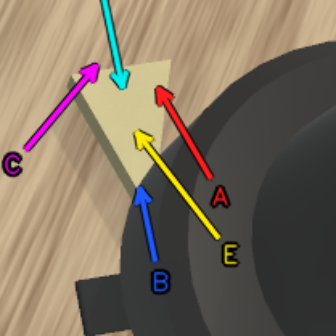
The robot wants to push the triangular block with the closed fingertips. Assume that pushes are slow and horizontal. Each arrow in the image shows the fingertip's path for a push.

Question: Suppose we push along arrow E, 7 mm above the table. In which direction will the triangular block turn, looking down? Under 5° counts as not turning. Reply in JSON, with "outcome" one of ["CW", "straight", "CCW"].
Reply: {"outcome": "CW"}
